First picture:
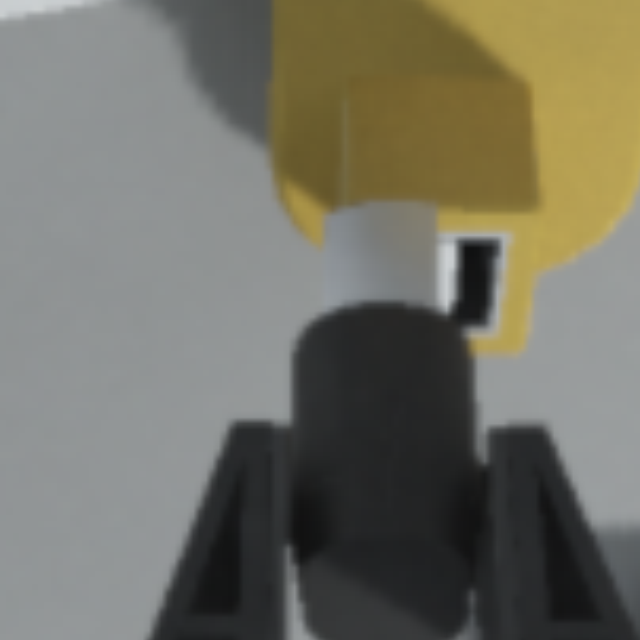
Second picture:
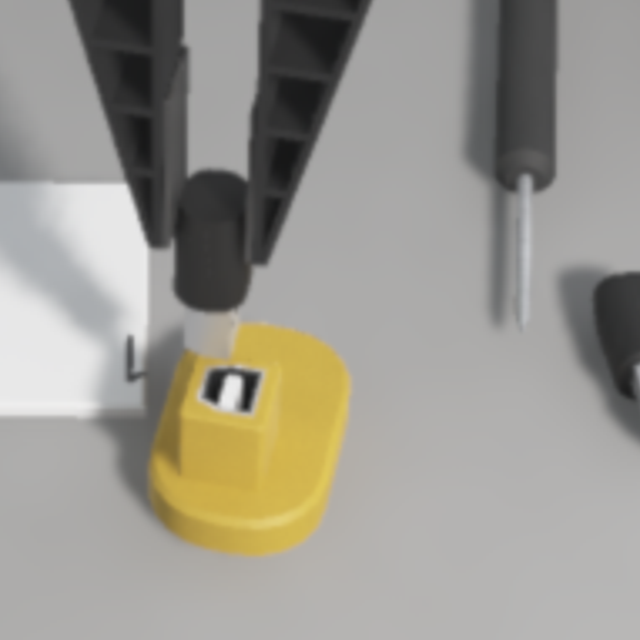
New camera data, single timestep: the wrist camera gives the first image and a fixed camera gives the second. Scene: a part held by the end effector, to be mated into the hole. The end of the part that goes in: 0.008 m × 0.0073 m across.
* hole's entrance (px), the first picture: [438, 283]
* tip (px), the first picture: [379, 245]
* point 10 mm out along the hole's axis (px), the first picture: [443, 384]
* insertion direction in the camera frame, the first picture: [0.01, -0.74, 0.67]
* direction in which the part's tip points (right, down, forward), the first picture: [0.01, -0.74, 0.67]
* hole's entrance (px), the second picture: [230, 388]
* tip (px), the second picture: [211, 338]
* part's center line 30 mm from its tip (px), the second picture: [215, 199]
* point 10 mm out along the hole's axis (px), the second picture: [232, 343]
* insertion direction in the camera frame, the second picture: [0.01, 0.78, 0.62]
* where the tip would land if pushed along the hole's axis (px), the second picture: [210, 353]
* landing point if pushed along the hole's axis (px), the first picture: [378, 213]

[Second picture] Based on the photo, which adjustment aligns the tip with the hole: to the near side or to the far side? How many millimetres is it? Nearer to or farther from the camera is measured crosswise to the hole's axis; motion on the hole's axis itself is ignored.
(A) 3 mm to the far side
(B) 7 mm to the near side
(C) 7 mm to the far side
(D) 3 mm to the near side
B

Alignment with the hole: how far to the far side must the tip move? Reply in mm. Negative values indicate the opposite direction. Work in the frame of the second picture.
-7

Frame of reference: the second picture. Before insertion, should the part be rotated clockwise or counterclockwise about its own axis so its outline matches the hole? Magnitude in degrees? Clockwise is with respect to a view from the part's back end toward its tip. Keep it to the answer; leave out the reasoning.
clockwise, 1 deg

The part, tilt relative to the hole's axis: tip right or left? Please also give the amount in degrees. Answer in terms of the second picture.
0 deg

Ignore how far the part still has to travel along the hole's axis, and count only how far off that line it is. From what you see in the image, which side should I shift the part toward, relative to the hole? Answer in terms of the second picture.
The right

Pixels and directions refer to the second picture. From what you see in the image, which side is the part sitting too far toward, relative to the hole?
The left

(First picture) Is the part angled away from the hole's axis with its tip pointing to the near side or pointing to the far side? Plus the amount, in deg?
0 deg

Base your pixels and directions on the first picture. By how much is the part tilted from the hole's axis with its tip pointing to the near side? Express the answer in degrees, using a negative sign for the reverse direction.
0
